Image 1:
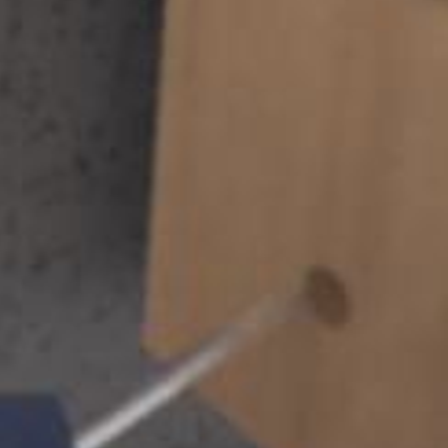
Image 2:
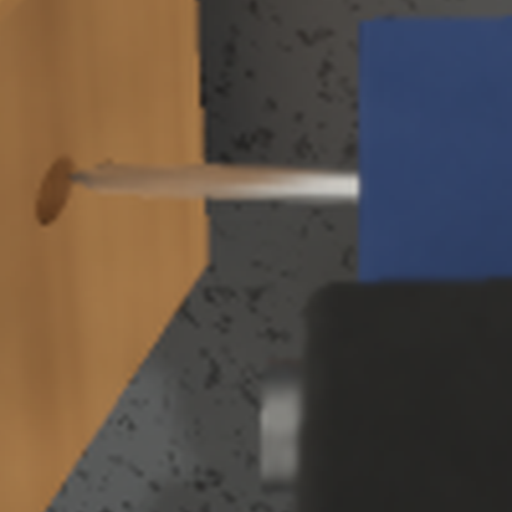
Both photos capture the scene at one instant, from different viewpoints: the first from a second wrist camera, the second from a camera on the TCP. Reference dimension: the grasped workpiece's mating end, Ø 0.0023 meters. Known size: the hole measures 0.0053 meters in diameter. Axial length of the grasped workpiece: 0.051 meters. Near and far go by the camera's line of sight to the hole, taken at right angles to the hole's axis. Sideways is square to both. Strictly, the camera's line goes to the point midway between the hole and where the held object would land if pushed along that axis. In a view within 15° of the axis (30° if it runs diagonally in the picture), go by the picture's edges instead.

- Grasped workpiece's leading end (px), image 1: (309, 284)
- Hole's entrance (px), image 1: (326, 296)
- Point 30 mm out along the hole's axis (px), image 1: (30, 396)
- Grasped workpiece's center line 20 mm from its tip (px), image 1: (126, 407)
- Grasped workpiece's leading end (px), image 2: (70, 177)
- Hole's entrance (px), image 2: (55, 189)
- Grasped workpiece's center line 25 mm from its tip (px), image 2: (332, 185)
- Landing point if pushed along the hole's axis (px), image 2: (68, 176)
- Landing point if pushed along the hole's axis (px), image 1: (311, 283)
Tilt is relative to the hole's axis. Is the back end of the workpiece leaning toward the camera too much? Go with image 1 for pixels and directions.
No
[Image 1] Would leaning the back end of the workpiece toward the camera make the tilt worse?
No
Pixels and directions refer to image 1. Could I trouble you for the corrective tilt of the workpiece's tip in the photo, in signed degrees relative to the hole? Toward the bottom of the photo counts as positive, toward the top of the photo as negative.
+13.0°
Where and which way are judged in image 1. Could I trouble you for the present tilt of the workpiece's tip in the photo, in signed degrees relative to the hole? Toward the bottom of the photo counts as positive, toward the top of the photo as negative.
-13.0°
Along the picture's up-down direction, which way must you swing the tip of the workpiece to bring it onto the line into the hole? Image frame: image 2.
Upward
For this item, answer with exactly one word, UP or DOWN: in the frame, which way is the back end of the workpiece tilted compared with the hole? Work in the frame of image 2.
UP
